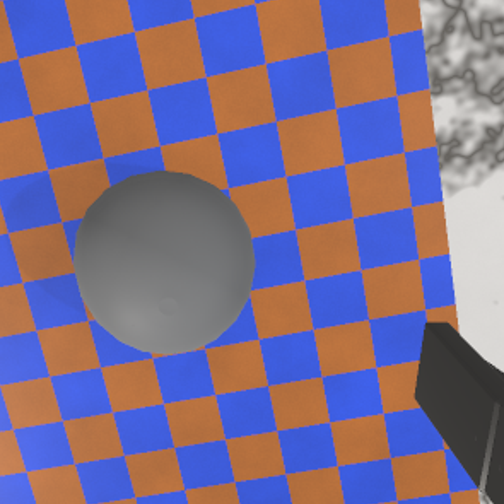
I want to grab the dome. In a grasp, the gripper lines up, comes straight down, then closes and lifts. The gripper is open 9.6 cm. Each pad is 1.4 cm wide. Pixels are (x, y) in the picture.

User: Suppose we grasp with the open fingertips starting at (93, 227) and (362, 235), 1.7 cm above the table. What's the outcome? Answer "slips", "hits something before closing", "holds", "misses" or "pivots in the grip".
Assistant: hits something before closing
